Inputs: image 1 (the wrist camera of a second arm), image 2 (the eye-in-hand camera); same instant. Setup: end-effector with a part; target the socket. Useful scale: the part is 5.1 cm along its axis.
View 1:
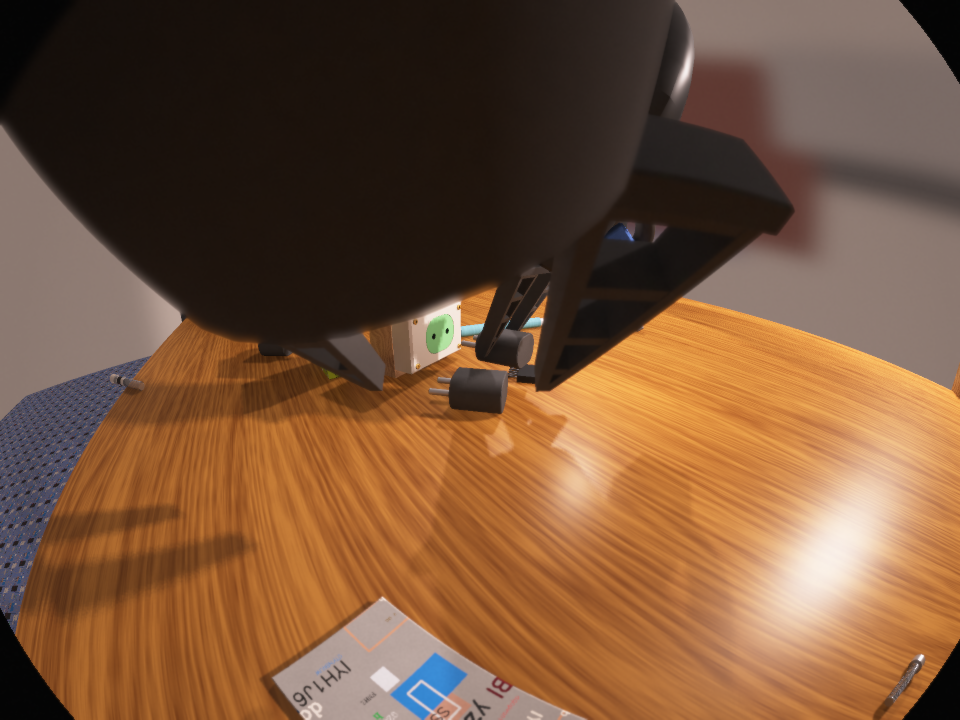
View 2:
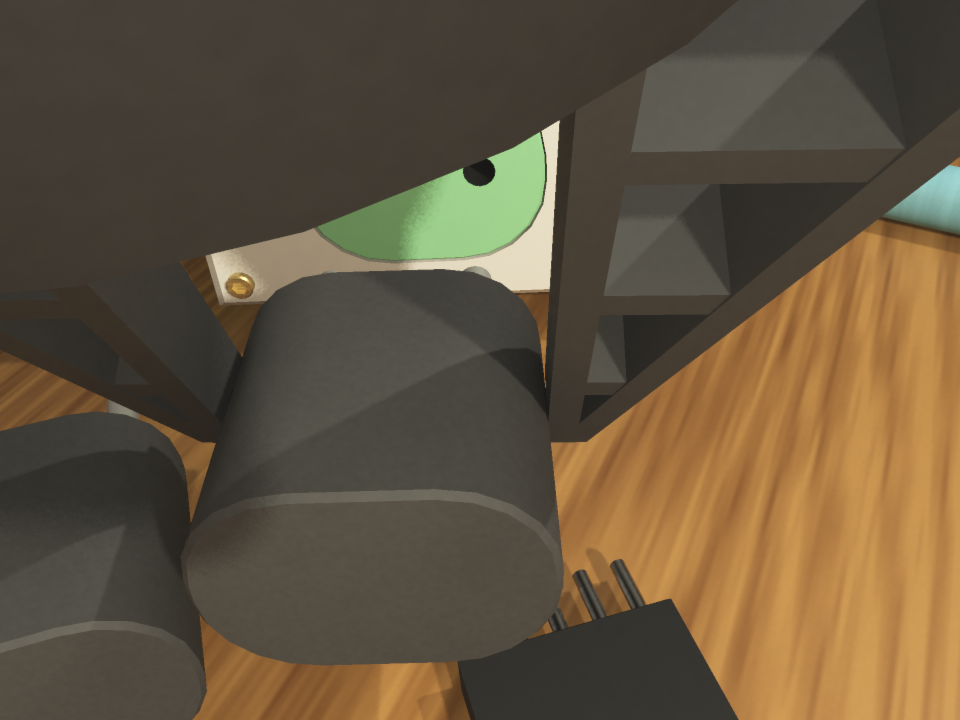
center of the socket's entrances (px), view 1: x=440, y=333
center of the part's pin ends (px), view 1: x=468, y=340
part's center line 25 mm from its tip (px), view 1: x=495, y=345
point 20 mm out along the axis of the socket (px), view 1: x=460, y=337
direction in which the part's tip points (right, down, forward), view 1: [-0.89, -0.18, 0.42]
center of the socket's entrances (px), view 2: x=418, y=174
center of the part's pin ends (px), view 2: x=404, y=280
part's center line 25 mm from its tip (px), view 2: x=392, y=402
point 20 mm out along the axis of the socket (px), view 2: x=408, y=240
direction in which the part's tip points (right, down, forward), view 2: [-0.01, -0.62, 0.78]
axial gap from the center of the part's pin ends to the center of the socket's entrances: 27.9 mm
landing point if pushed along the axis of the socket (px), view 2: x=419, y=182
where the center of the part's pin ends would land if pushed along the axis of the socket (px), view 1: x=440, y=335
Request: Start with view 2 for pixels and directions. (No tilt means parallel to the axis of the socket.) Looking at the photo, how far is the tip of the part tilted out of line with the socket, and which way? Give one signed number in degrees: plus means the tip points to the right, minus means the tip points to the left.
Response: -2°
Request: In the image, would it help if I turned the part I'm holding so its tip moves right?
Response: Yes
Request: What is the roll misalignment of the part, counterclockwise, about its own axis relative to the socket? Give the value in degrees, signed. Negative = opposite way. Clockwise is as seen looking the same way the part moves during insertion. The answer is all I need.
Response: -2
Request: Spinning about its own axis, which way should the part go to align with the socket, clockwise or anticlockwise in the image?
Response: It should go anticlockwise.
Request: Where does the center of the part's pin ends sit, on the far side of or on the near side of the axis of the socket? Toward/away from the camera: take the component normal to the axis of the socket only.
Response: far side
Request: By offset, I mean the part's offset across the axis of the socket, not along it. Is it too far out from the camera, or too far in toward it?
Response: Too far out from the camera, 1.3 mm.
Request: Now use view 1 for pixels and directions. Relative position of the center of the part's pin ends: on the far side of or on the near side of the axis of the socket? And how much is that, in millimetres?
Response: 0.5 mm to the far side
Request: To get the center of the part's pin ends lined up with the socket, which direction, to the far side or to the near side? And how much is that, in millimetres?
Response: 0.5 mm to the near side
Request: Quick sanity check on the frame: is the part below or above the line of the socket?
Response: Below
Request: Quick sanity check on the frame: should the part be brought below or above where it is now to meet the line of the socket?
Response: Above
